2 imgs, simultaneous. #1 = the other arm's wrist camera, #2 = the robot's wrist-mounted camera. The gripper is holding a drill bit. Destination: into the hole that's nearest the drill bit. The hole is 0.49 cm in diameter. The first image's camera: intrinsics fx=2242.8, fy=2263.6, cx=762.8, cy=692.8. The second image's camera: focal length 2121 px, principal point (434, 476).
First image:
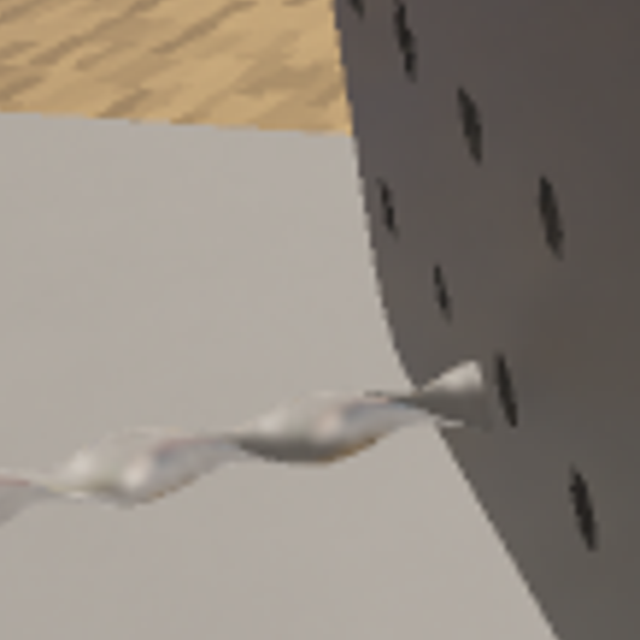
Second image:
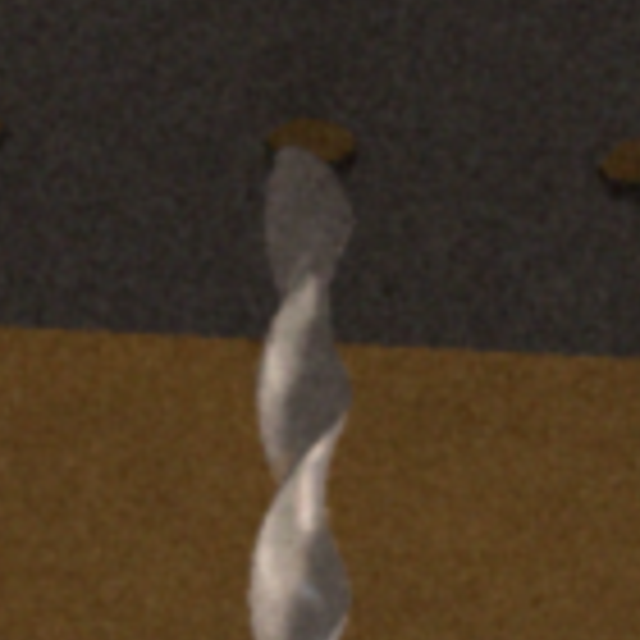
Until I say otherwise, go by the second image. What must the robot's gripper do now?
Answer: It's lined up and straight, so push it straight in.
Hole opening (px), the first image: (505, 389)
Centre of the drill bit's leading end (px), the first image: (483, 394)
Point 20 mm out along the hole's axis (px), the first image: (192, 455)
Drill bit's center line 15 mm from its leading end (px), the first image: (249, 443)
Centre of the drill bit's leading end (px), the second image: (310, 172)
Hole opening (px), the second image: (310, 152)
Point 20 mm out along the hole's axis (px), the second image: (304, 457)
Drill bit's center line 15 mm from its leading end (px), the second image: (305, 397)
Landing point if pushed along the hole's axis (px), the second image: (310, 152)
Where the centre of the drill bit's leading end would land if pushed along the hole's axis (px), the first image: (505, 389)
